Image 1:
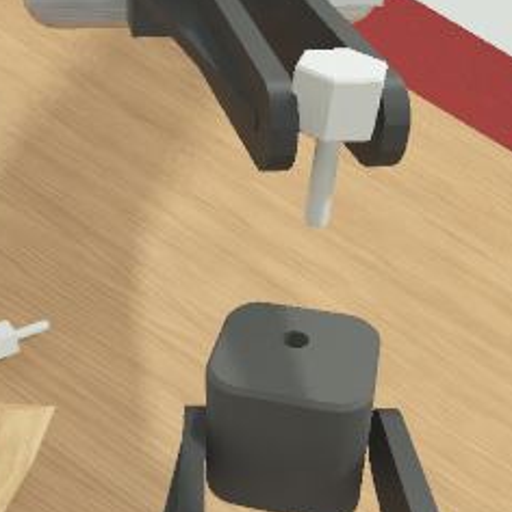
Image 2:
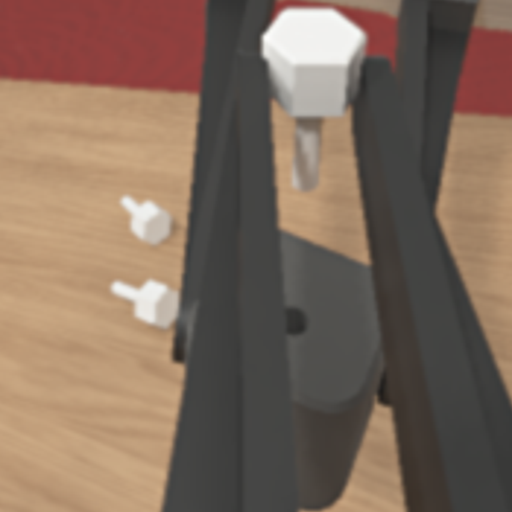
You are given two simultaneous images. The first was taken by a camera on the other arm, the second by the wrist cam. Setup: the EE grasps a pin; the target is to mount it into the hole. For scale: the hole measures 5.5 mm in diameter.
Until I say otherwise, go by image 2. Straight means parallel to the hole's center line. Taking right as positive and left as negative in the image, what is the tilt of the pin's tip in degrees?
4°

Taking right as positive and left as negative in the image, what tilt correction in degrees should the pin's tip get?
-4°

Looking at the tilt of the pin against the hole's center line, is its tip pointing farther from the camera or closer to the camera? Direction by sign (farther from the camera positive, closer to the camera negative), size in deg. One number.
-4

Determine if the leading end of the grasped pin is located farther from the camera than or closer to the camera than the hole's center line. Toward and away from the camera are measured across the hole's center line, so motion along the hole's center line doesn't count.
farther

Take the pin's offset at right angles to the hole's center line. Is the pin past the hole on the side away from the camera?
Yes
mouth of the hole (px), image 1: (295, 339)
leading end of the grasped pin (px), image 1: (315, 221)
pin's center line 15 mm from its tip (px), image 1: (328, 144)
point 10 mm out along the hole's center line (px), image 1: (298, 297)
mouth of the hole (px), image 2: (292, 320)
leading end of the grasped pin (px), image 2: (305, 183)
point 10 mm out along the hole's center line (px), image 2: (298, 282)
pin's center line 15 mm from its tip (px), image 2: (309, 108)
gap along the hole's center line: 29 mm
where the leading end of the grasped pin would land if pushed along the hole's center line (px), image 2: (286, 299)
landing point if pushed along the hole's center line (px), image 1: (304, 351)
